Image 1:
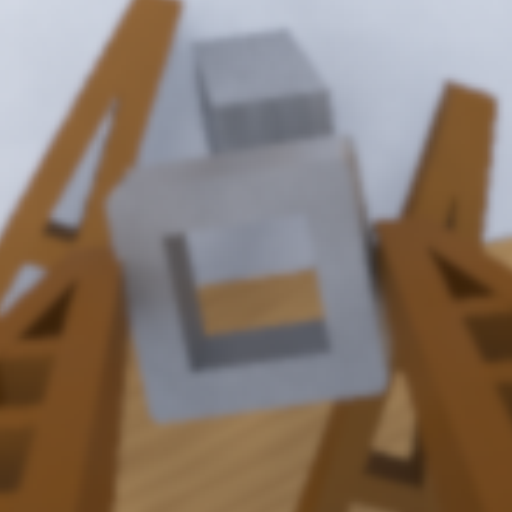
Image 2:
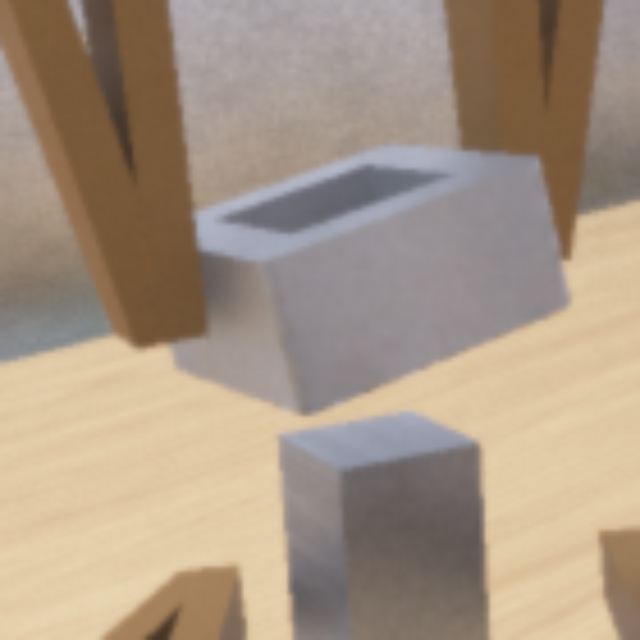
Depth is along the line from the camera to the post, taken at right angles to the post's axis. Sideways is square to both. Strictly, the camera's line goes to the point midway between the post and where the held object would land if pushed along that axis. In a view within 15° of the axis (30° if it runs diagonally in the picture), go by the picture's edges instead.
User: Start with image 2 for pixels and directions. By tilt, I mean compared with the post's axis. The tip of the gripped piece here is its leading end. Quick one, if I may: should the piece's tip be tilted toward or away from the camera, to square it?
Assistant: Toward

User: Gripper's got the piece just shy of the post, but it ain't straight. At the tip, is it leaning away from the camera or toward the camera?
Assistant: Away

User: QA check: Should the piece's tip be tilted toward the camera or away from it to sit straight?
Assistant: The tip should be tilted 3° toward the camera.

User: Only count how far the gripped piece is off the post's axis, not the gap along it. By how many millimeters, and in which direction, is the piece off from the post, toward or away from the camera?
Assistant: 8 mm toward the camera

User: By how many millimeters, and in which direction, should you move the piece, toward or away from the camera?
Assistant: 8 mm away from the camera

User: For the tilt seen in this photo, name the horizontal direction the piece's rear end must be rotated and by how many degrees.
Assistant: Right, 11°

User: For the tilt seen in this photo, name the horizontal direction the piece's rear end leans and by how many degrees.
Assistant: Left, 11°
